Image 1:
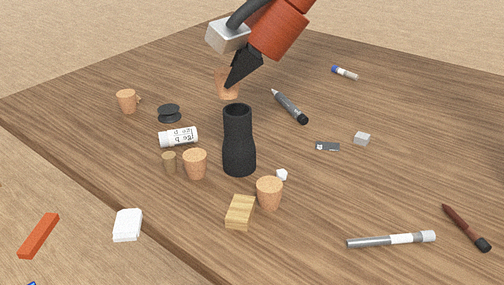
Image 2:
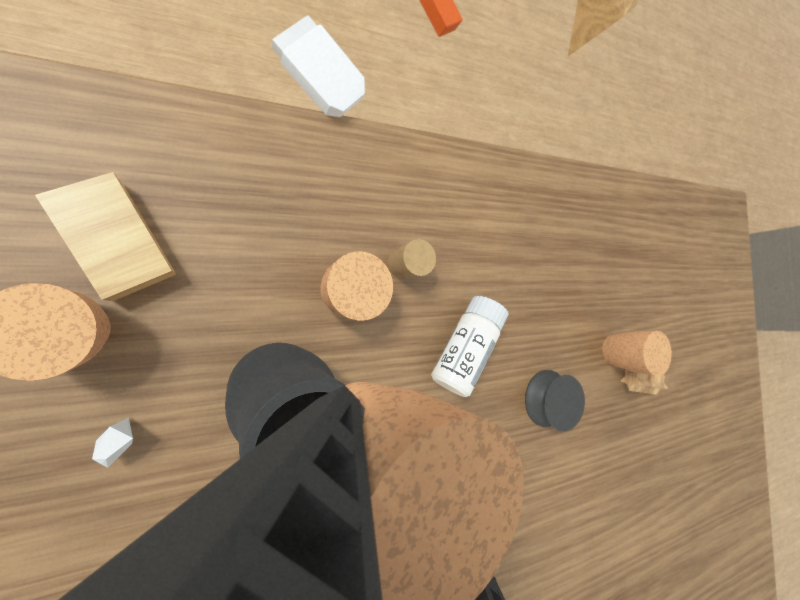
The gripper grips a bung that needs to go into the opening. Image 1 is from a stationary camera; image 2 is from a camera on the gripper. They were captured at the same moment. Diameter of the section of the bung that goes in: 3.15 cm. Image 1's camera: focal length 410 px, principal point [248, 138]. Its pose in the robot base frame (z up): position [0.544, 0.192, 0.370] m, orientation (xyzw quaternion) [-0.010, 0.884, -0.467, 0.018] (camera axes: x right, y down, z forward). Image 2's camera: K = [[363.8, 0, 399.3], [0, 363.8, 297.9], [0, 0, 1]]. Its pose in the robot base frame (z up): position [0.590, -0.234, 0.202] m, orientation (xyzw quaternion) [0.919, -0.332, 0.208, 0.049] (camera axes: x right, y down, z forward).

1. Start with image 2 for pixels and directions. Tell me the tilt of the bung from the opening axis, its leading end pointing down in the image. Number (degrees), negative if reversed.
-8

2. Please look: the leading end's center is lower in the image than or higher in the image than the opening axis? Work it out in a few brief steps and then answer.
Leading end at [354, 432], opening at [314, 449]
Gap along the axis ≈ 21.7 mm
Pushed straight in, it lands at [332, 411]
Its miss has a component of 36.0 px up in the image
Scale that way ≈ 3.54 px/mm
Offset = 36.0 / 3.54 = 10.2 mm
Final answer: higher

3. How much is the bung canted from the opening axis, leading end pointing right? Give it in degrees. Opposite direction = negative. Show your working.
Leading end at [354, 432]
30 mm back along its center line: [430, 504]
If it were straight, that would be at [410, 485]
The difference has a component of 21.6 px right
At about 5.53 px/mm, that's 21.6 / 5.53 = 3.9 mm
Its back end leans asin(3.9 / 30) = 7° that way, so its leading end points left
Final answer: -7
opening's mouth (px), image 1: [237, 109]
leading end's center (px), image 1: [228, 96]
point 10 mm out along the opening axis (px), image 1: [236, 103]
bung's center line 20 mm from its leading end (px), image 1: [227, 81]
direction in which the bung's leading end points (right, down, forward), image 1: [0.03, 0.92, 0.40]
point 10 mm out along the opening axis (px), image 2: [322, 461]
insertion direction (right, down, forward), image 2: [-0.42, 0.05, 0.91]
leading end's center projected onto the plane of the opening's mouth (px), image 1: [229, 111]

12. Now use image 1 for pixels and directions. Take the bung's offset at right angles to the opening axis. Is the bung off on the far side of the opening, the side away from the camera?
No

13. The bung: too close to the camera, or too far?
Too close
